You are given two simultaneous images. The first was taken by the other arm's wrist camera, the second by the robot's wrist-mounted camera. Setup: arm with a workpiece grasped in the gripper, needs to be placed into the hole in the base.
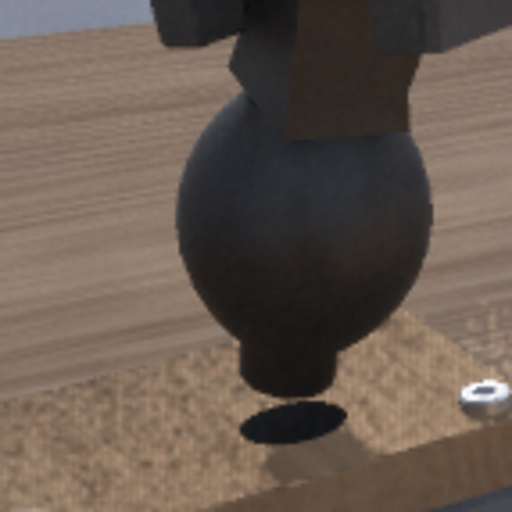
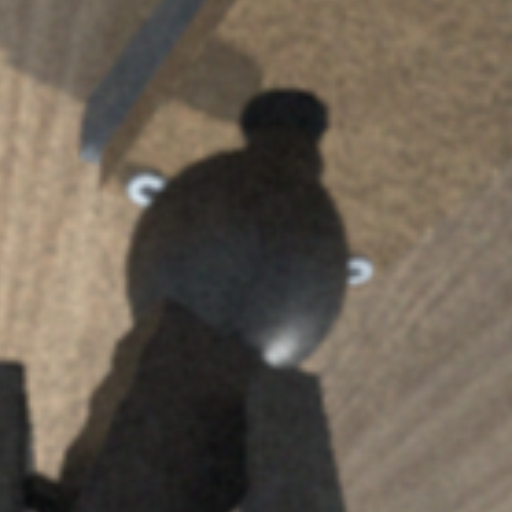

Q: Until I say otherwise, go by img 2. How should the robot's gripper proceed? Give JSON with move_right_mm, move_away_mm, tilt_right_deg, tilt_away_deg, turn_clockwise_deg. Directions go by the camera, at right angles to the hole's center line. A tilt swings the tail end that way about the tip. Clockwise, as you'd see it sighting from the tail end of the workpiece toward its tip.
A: {"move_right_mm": 0.0, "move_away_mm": -0.2, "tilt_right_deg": 18, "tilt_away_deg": 2, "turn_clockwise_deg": 0}
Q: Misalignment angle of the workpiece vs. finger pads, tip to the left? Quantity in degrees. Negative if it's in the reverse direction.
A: -20
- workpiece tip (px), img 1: x=286, y=373
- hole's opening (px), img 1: x=293, y=422
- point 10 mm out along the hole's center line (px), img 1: x=279, y=341
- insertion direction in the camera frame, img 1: [0.14, 0.94, 0.32]
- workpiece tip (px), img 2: x=285, y=155
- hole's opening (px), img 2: x=284, y=121
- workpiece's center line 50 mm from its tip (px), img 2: x=155, y=464
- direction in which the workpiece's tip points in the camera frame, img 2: [0.34, -0.82, 0.47]
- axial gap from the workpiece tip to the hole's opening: 6.0 mm
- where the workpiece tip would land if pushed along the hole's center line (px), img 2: x=284, y=123
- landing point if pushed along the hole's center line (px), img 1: x=294, y=421
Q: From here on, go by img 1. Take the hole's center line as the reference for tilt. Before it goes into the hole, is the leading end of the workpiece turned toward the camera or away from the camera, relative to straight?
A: away
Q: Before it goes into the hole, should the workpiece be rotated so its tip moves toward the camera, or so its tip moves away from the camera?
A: It should be rotated so its tip moves toward the camera.
